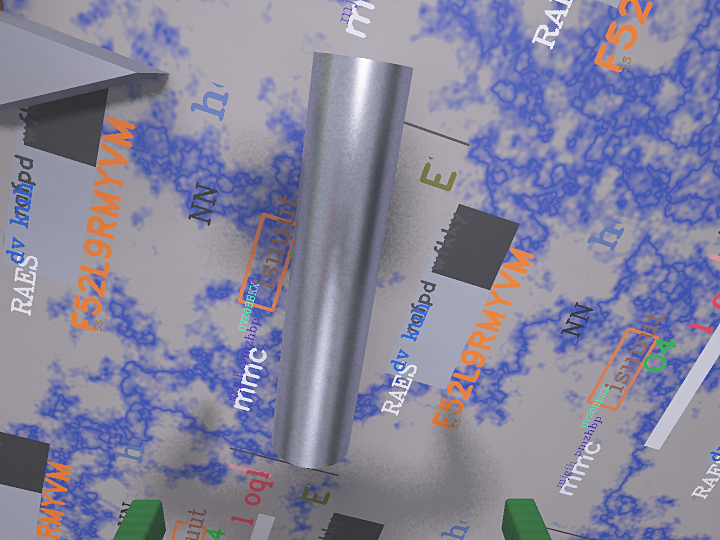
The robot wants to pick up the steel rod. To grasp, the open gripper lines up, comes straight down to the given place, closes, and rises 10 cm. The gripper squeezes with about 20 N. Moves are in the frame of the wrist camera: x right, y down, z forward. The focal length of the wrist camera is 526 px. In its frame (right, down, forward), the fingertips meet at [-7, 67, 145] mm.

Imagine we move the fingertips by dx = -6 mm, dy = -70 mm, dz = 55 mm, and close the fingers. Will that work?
Yes

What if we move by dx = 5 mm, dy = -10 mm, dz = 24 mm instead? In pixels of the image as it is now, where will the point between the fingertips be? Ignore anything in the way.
[353, 448]

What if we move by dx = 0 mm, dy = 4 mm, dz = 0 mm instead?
[335, 528]

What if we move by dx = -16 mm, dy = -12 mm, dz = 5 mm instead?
[279, 463]
